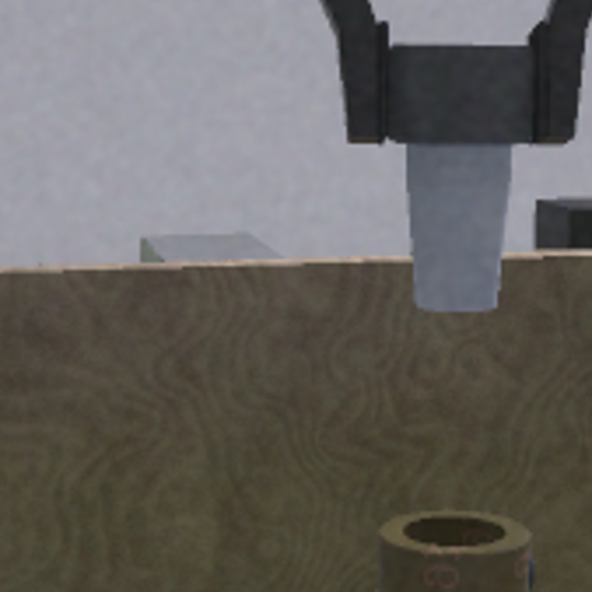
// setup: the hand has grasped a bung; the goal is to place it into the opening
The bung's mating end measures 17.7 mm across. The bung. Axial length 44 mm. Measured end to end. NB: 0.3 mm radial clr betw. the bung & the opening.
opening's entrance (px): [454, 531]
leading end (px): [456, 305]
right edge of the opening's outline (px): [506, 532]
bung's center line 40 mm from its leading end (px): [460, 69]
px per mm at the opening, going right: 5.7
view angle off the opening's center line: 73 deg
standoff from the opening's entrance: 40 mm
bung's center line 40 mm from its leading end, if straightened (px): [459, 69]
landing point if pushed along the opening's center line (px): [453, 531]
